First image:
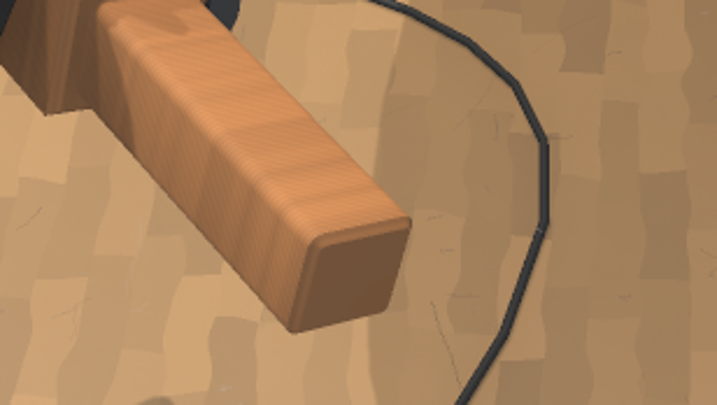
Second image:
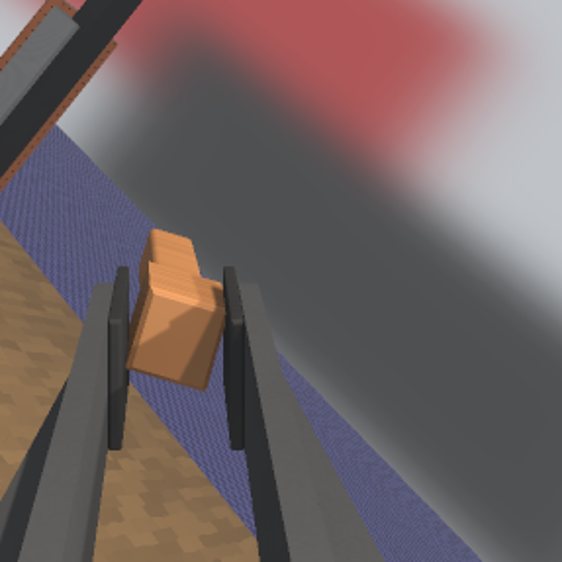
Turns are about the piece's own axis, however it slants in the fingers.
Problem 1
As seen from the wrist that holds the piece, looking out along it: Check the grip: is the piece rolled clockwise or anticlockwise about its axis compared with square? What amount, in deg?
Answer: 17° clockwise
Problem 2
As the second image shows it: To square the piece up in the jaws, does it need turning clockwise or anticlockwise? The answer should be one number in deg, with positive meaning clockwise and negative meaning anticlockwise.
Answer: -17
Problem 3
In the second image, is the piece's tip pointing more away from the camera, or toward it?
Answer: away
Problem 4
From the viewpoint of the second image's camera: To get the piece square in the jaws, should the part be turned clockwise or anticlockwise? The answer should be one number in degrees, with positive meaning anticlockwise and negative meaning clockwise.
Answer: +17
